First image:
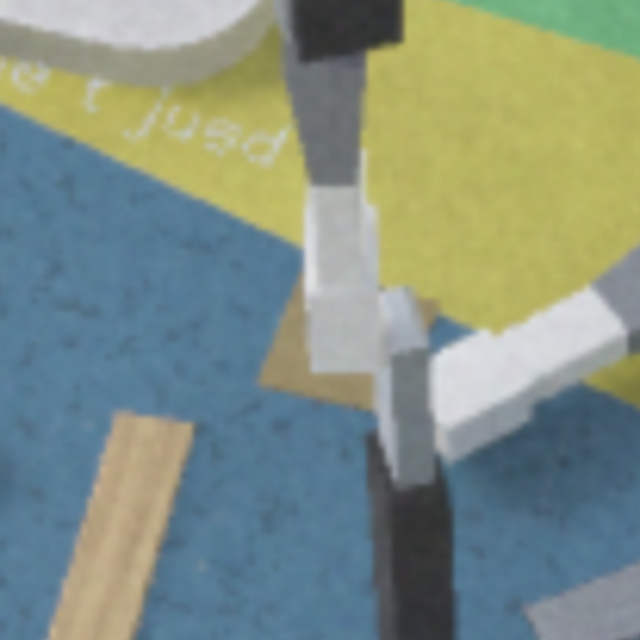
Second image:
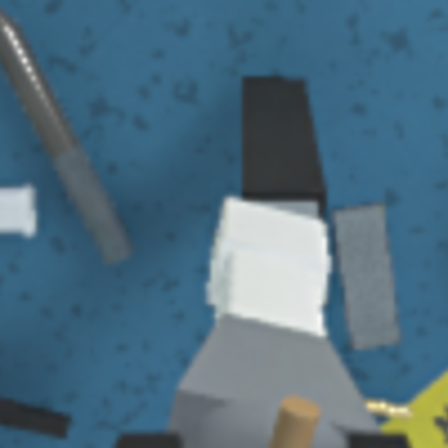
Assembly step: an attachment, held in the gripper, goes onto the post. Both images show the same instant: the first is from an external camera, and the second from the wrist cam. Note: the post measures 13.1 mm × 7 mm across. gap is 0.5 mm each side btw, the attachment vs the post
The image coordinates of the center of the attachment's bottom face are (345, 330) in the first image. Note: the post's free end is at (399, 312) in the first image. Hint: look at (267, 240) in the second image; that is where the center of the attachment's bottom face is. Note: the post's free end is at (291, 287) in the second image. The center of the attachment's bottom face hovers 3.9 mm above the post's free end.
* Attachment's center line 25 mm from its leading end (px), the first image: (339, 230)
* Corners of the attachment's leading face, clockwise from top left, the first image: (310, 287), (380, 286), (381, 373), (310, 374)
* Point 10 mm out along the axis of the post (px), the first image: (397, 272)
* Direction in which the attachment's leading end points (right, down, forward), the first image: [0.00, 0.43, 0.90]
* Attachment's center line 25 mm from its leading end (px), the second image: (268, 295)
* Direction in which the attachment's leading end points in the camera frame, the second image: [-0.06, -0.53, 0.85]
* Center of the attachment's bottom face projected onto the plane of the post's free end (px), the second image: (267, 232)
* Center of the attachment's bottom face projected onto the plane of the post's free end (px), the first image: (346, 345)

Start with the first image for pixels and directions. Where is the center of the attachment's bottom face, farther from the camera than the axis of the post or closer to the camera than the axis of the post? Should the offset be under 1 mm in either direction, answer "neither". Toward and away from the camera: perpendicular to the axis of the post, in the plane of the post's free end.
Closer

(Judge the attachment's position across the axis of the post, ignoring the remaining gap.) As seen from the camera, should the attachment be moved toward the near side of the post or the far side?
far

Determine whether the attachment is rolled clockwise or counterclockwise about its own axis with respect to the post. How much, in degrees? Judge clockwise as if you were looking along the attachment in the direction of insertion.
14° clockwise

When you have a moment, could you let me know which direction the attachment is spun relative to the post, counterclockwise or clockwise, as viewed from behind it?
Clockwise

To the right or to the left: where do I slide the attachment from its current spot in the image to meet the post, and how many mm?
To the right, 9.1 mm

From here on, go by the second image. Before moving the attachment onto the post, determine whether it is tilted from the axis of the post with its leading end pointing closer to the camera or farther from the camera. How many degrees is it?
0°

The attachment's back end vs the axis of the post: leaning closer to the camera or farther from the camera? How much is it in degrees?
0°
